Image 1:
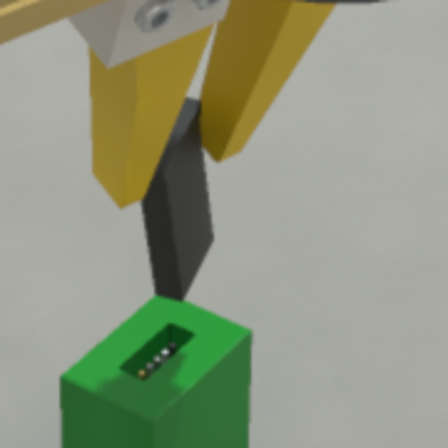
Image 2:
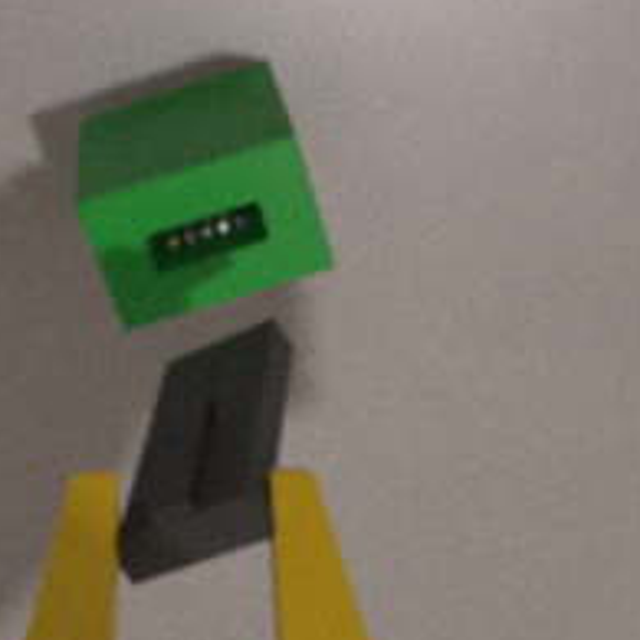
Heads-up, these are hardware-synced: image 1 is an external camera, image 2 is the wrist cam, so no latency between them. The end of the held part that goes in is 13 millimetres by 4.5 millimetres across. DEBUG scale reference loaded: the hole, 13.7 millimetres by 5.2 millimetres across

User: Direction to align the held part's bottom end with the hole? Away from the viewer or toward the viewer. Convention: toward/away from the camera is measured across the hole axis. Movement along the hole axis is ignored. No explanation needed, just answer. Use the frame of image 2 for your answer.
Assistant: Toward
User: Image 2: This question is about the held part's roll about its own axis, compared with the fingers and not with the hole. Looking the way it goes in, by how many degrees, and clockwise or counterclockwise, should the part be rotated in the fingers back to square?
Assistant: It should be rotated 31° clockwise back to square.
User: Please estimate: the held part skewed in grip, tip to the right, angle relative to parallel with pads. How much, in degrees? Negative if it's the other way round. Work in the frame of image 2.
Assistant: 9
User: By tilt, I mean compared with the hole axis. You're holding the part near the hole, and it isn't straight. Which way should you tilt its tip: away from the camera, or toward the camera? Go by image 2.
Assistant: away
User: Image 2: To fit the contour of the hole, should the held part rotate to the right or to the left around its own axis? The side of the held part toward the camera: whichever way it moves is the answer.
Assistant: Right
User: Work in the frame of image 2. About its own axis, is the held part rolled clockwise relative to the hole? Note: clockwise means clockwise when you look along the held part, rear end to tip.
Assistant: No
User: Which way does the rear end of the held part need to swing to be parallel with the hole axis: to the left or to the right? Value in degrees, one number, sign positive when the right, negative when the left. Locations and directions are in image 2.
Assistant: 12
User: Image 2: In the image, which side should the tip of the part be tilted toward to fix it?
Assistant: Left
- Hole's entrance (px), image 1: (157, 351)
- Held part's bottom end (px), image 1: (185, 267)
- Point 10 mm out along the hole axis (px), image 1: (157, 298)
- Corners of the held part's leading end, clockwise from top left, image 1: (186, 232), (215, 238), (183, 303), (154, 297)
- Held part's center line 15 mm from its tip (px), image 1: (175, 196)
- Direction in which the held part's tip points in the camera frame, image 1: [0.08, 0.74, 0.66]
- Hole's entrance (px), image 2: (207, 237)
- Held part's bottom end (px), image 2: (230, 354)
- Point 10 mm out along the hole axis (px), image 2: (213, 275)
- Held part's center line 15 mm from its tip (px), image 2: (209, 446)
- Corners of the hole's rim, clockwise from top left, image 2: (143, 236), (258, 199), (271, 239), (157, 274)
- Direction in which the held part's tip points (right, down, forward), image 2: [0.15, -0.52, 0.84]
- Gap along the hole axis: 18.3 mm
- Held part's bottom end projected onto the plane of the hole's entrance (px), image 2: (217, 277)
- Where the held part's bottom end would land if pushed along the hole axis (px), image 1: (184, 365)
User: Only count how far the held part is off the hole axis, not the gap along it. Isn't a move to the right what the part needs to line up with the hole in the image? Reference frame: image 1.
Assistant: No
